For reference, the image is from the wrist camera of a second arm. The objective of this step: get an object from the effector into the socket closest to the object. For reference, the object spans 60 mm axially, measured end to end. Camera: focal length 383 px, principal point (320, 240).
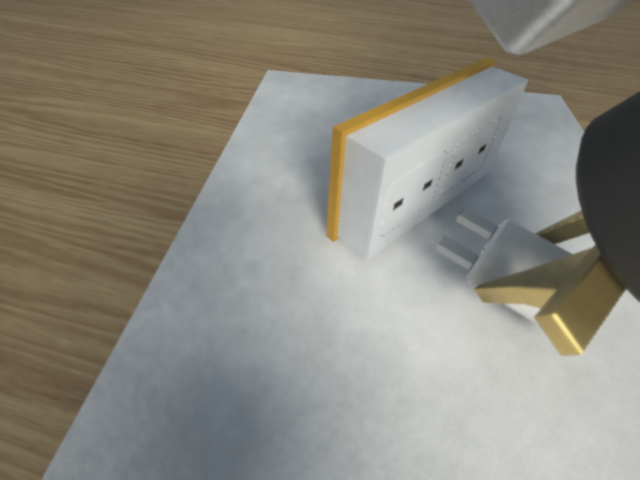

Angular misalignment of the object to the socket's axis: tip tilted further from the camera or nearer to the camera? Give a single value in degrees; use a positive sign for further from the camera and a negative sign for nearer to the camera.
-11.7
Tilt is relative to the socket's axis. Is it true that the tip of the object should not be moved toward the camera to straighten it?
Yes
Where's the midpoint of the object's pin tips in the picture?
(449, 227)
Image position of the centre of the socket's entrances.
(413, 194)
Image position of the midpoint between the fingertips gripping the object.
(506, 267)
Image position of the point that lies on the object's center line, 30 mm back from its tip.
(514, 264)
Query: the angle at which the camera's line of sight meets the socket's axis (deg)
67.1°
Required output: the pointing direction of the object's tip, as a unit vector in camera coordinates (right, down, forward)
[-0.78, -0.53, 0.33]
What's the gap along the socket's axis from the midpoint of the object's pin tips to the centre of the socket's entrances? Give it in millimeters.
23.0 mm
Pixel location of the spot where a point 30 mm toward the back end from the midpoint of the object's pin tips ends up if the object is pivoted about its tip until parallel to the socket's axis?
(512, 267)
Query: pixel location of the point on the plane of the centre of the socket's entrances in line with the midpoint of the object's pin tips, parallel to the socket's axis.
(408, 201)
